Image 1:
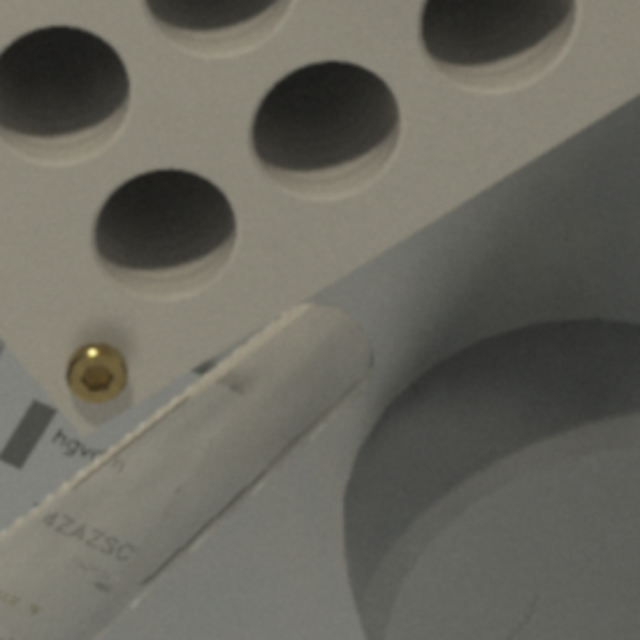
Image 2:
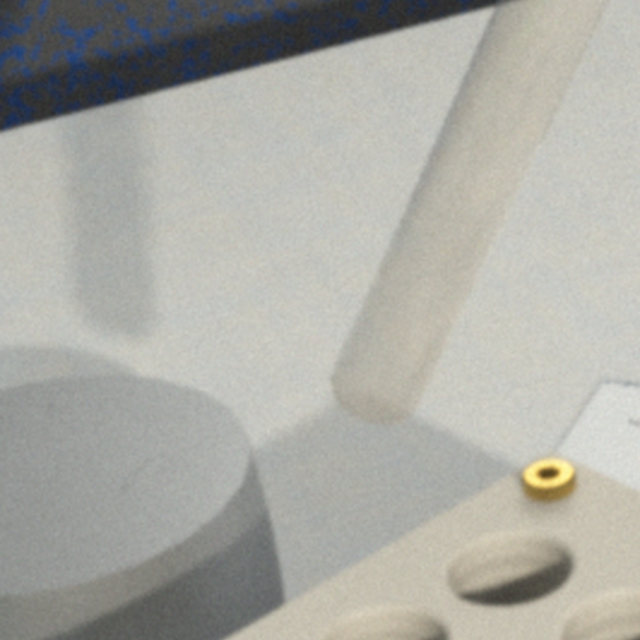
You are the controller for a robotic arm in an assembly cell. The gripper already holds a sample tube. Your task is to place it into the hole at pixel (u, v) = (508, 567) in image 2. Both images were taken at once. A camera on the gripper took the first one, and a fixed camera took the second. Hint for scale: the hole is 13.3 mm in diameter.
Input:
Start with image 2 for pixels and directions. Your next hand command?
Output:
Swing the sample tube's back end 27° left and 9° to the far side, pivoting on its tip. Move the sample tube 11.6 mm right. Then guide it straight in.
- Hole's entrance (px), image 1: (165, 235)
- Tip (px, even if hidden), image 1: (322, 352)
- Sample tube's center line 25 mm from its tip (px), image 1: (215, 444)
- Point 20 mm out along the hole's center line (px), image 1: (182, 332)
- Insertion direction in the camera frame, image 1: [0.09, -0.49, 0.87]
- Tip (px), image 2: (371, 397)
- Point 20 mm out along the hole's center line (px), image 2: (488, 404)
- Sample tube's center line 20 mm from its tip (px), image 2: (441, 244)
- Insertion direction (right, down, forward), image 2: [0.09, 0.88, 0.47]
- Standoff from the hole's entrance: 22.5 mm
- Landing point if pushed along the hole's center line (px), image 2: (398, 581)
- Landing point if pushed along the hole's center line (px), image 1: (290, 240)
